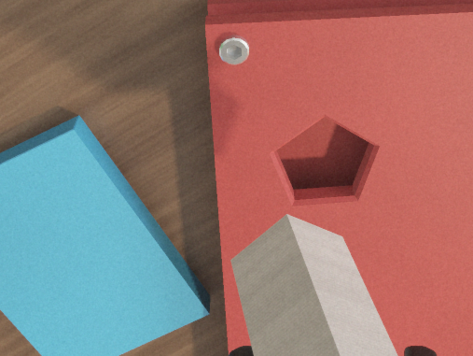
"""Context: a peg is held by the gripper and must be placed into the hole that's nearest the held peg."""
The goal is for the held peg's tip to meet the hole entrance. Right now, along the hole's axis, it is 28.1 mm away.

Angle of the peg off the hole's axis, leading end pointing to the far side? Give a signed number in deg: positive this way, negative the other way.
-1

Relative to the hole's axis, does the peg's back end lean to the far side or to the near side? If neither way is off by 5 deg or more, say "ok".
ok

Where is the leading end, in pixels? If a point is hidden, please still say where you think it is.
(287, 260)

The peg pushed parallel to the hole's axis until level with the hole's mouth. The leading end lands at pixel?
(279, 169)
